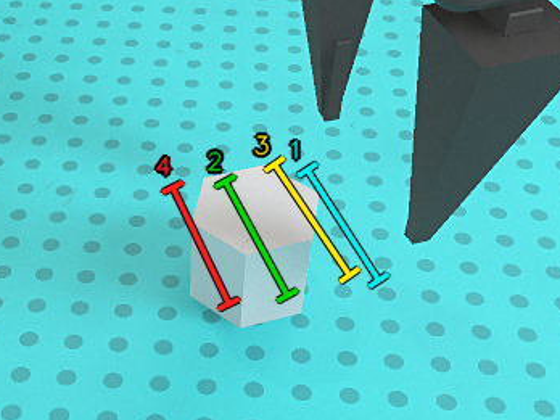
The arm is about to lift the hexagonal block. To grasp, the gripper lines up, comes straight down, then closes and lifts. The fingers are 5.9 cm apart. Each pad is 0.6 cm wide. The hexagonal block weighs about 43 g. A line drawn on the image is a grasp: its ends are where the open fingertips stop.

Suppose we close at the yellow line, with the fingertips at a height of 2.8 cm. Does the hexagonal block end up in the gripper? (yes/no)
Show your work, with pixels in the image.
Open fingertips: (274, 164) and (349, 275)
Way in: clear.
The fingers overlap it by 0.8 cm from their tips.
They only catch its edge, so the first finger pushes it aside.
Answer: no
